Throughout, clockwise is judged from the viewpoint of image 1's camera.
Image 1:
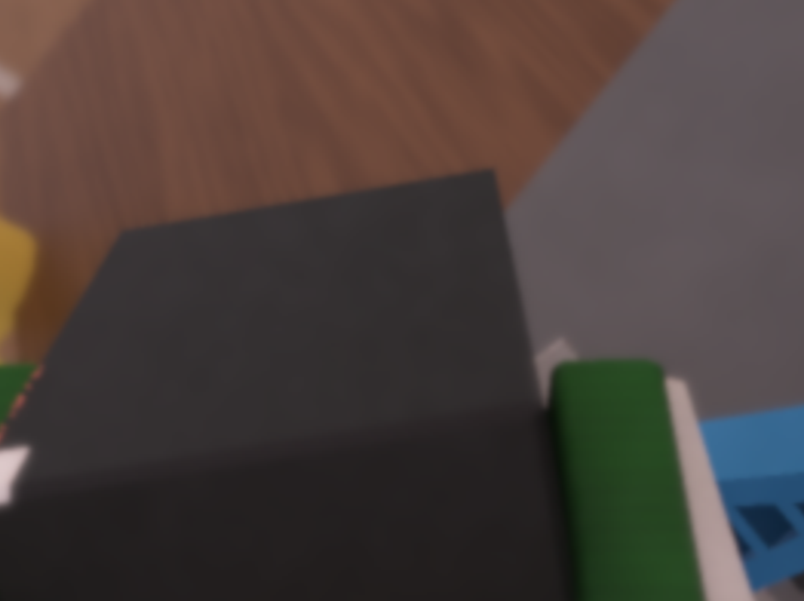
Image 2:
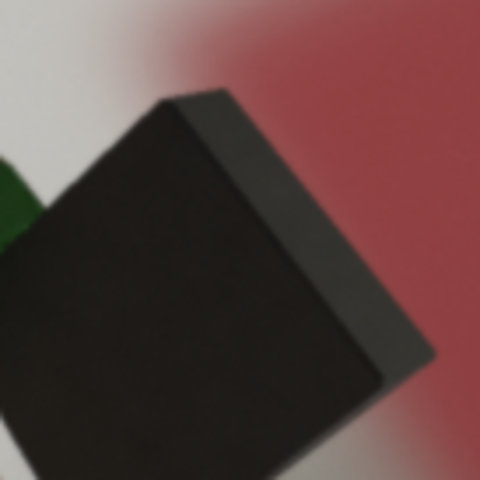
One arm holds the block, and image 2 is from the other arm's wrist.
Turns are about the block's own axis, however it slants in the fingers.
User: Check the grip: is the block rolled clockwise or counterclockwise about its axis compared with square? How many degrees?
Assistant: Counterclockwise, 10°

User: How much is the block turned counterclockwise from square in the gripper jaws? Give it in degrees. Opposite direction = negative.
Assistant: 10
